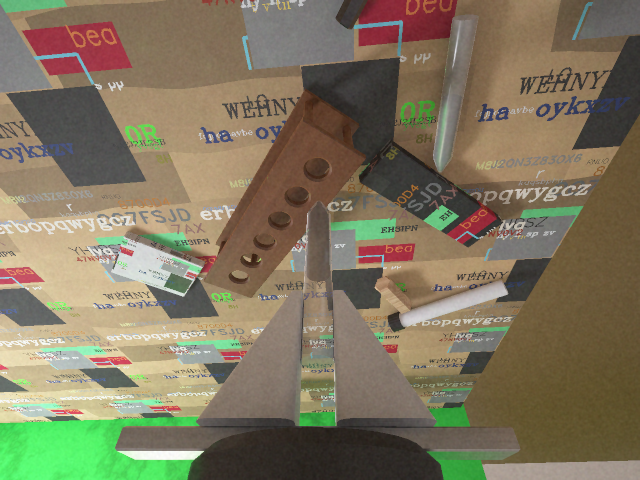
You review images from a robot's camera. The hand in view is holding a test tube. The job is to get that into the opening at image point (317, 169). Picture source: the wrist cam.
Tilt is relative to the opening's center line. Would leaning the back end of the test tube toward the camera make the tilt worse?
No
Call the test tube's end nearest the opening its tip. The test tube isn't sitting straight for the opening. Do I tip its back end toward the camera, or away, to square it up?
Toward
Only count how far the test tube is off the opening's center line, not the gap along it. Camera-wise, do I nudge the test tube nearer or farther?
nearer
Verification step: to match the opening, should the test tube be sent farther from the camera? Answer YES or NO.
NO
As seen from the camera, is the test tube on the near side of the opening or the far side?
far
